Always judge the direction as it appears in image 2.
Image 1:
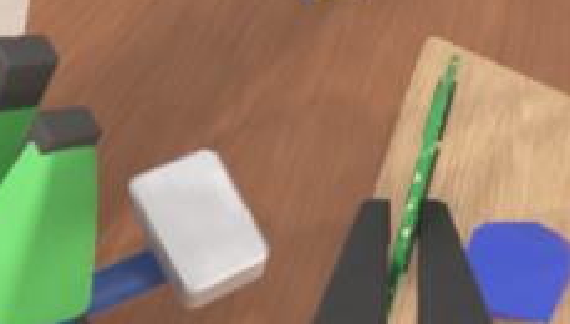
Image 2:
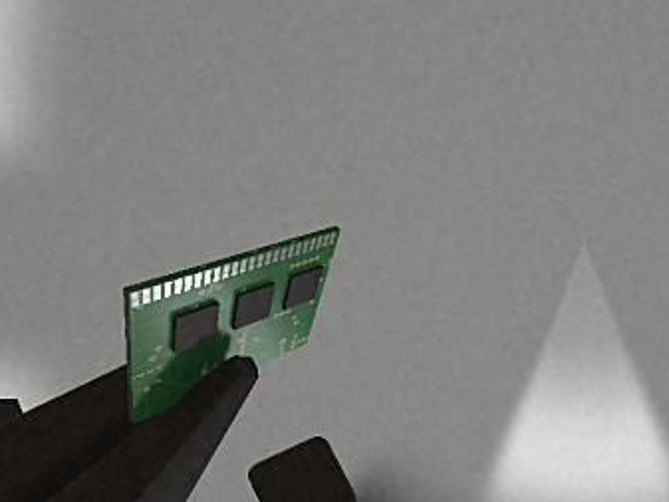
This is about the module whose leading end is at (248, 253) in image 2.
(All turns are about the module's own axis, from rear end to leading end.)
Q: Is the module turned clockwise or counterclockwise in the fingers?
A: Counterclockwise
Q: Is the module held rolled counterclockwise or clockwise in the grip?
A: Counterclockwise
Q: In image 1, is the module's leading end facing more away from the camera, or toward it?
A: Away
